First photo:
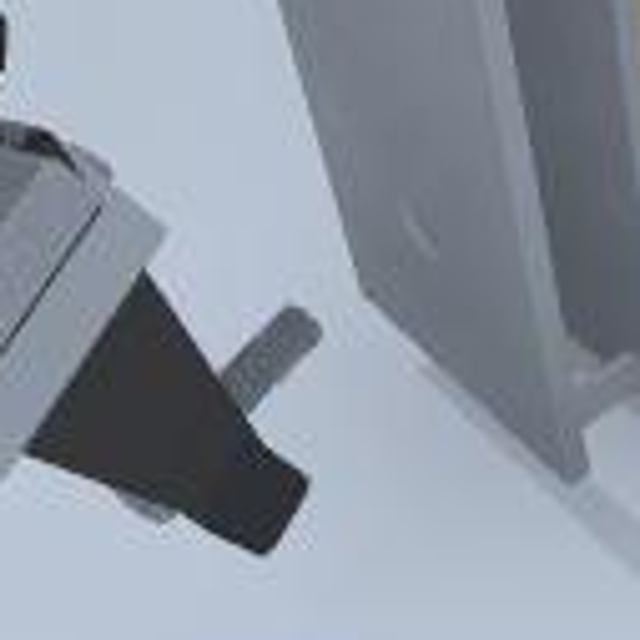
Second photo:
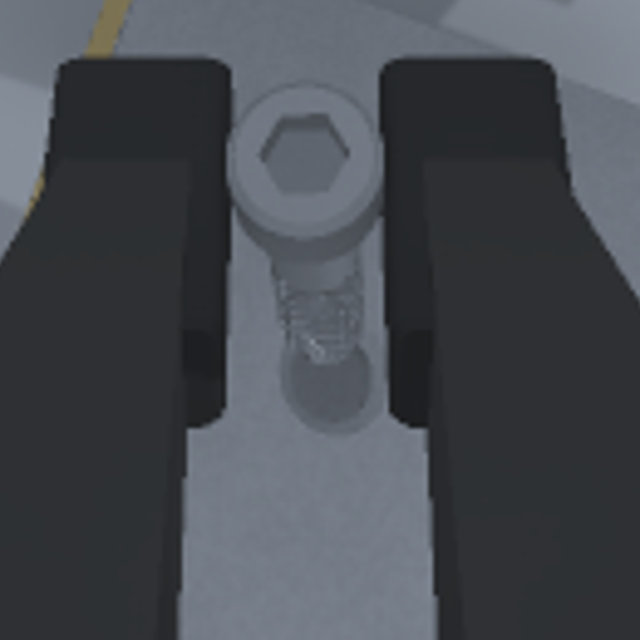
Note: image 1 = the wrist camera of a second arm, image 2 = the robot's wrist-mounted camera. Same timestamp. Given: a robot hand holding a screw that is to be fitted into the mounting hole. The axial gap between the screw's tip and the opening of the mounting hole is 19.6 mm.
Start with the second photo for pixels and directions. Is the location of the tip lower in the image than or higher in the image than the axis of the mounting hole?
lower

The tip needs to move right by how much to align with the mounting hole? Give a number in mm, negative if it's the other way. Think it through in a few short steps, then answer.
Tip at (322, 321), mounting hole at (334, 373)
Gap along the axis ≈ 19.6 mm
Pushed straight in, it lands at (264, 379)
Its miss has a component of 70.2 px left
Scale that way ≈ 12.64 px/mm
Offset = 70.2 / 12.64 = 5.6 mm
Answer: 5.6

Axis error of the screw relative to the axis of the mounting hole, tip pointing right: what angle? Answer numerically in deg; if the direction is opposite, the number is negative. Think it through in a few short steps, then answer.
Tip at (322, 321)
20 mm back along its center line: (310, 208)
If it were straight, that would be at (397, 246)
The difference has a component of 83.4 px left
At about 15.95 px/mm, that's 83.4 / 15.95 = 5.2 mm
Its rear end leans asin(5.2 / 20) = 15° that way, so its tip points right
Answer: 15

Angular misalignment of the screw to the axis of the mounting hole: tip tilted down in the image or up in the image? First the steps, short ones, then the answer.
Tip at (322, 321)
20 mm back along its center line: (310, 208)
If it were straight, that would be at (397, 246)
The difference has a component of 36.3 px up in the image
At about 17.08 px/mm, that's 36.3 / 17.08 = 2.1 mm
Its rear end leans asin(2.1 / 20) = 6° that way, so its tip points down in the image
Answer: down

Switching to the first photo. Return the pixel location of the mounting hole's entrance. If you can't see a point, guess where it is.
(419, 228)

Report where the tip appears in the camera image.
(304, 321)

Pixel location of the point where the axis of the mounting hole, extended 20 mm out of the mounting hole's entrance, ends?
(283, 313)

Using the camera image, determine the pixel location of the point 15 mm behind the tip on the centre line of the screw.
(217, 410)

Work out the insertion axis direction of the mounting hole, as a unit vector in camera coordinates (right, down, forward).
[0.75, -0.48, 0.45]

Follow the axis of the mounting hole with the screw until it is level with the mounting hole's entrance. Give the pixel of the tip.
(440, 236)

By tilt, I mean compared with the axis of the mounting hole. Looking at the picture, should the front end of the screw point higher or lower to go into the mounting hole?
lower

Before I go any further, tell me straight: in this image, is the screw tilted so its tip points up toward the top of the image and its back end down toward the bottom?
Yes
